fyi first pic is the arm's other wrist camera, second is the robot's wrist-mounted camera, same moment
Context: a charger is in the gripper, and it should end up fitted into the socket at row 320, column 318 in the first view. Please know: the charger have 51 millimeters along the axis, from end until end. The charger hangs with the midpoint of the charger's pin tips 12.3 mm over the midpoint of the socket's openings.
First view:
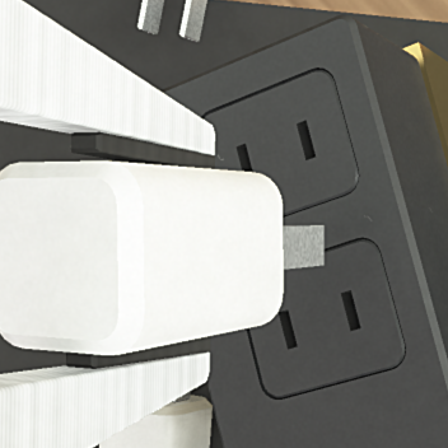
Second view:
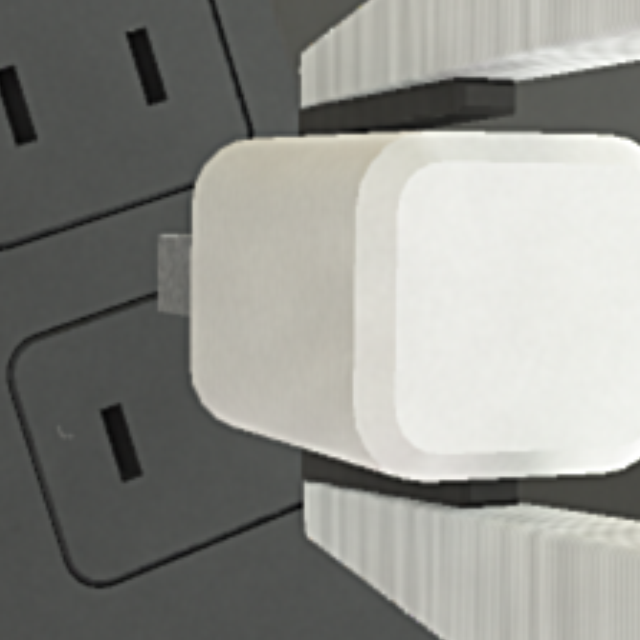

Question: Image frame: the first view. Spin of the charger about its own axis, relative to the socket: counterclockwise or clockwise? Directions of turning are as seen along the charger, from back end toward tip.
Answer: clockwise
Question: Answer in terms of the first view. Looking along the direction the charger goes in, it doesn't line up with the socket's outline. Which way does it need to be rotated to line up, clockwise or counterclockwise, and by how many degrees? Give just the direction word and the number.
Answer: counterclockwise 18
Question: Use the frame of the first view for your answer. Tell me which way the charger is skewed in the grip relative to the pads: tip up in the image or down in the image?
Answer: up
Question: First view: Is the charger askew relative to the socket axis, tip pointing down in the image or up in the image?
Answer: up
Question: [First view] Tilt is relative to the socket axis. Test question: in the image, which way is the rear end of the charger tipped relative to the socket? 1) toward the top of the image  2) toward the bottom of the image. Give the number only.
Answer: 2
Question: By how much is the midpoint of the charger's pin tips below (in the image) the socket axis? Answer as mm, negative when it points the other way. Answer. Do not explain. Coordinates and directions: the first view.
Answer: -13
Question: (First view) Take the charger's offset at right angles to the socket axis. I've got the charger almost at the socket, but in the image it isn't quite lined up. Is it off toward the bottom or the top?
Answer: top
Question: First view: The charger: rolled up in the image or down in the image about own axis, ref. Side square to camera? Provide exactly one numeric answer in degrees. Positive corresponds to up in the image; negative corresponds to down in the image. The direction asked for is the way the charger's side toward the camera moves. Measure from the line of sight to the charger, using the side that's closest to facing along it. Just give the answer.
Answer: -4
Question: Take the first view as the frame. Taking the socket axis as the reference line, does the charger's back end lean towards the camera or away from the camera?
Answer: away
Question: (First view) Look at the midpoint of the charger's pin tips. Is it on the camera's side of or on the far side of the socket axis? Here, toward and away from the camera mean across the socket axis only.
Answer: camera's side
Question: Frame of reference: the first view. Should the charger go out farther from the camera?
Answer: Yes
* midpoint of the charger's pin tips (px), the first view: (286, 244)
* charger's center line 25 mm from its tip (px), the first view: (193, 249)
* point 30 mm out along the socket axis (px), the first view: (226, 330)
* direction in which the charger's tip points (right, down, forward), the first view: [0.39, -0.06, 0.92]
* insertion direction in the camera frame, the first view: [0.35, 0.00, 0.94]
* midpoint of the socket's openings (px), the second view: (185, 418)
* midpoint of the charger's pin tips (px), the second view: (237, 272)
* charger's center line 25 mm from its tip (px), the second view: (358, 286)
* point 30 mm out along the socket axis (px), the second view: (331, 437)
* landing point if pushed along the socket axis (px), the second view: (182, 274)
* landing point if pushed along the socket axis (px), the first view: (320, 246)
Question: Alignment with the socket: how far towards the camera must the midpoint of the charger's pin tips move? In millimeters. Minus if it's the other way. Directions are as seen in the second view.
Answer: -1
